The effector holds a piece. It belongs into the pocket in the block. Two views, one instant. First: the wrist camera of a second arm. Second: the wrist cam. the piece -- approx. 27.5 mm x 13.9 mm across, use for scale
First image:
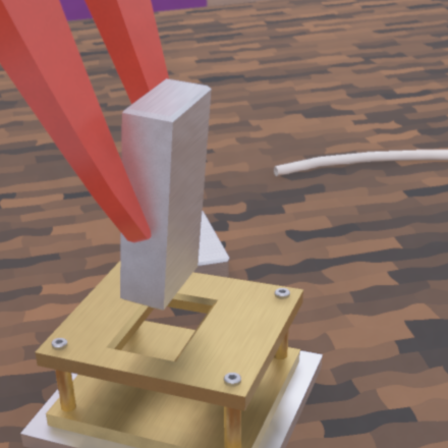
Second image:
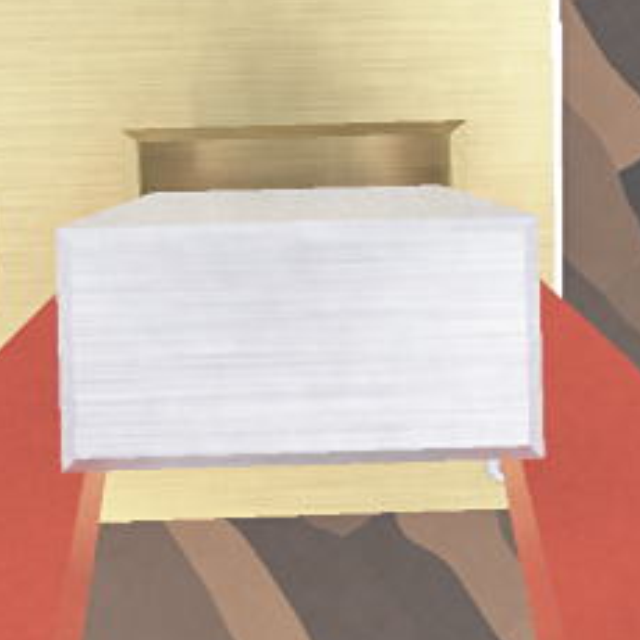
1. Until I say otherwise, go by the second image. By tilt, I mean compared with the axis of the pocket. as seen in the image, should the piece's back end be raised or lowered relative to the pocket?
it should be lowered.

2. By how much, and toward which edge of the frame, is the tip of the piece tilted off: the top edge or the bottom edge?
6° toward the bottom edge

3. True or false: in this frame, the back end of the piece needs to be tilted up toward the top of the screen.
False
